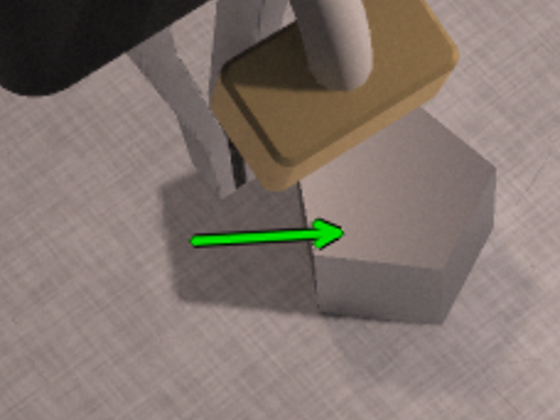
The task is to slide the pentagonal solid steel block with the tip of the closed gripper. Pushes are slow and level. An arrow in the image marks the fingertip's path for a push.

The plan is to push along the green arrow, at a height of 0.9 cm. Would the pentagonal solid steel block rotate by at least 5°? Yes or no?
No
